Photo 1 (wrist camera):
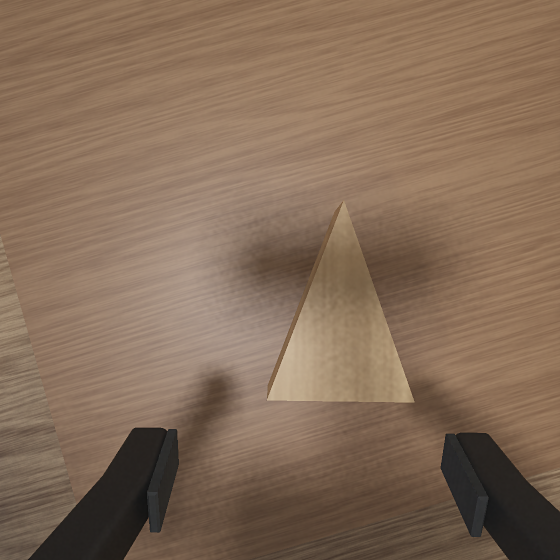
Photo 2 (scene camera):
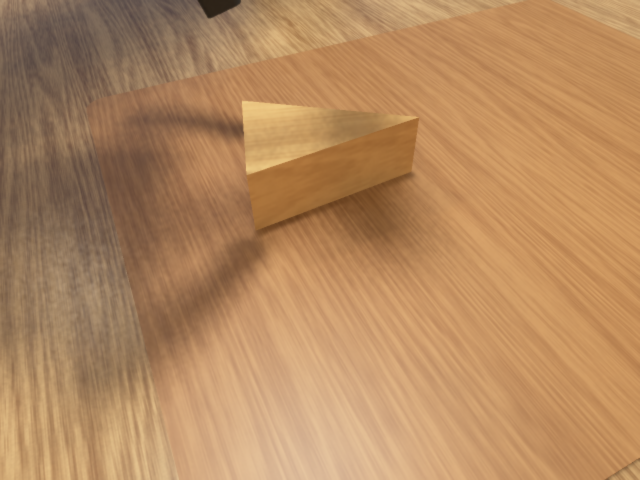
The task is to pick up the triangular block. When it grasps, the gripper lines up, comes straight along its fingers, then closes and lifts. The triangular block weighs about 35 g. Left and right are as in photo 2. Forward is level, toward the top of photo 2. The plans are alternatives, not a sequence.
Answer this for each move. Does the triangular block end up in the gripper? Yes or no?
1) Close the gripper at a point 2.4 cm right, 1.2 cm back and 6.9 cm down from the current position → Yes
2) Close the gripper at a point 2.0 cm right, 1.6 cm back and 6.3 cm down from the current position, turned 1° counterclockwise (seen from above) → Yes
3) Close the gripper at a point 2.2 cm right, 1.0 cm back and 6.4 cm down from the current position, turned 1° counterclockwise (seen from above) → Yes
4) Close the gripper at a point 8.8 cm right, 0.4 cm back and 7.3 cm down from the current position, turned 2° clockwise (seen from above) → No
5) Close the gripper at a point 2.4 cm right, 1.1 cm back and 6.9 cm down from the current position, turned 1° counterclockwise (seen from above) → Yes
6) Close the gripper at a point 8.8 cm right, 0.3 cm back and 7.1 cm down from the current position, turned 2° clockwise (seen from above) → No
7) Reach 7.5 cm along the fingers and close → No
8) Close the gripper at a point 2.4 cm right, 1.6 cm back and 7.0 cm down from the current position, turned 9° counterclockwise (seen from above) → Yes
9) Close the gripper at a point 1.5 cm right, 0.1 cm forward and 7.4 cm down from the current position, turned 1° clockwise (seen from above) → No
